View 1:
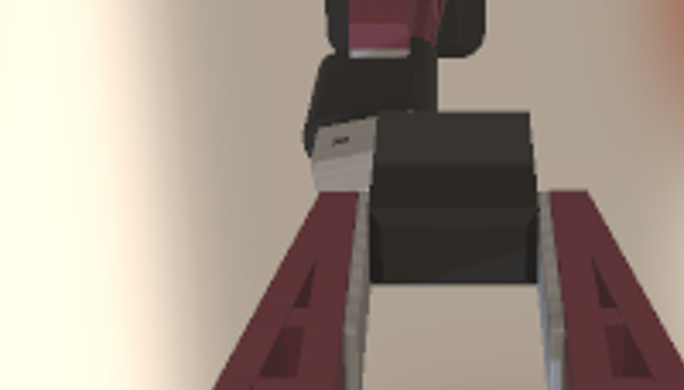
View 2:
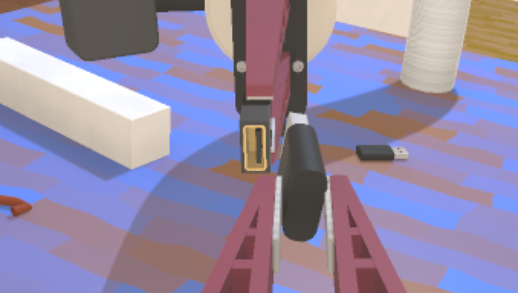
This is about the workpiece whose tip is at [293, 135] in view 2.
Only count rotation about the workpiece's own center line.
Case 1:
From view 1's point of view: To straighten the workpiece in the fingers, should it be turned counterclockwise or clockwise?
Clockwise
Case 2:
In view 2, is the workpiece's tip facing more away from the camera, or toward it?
Away
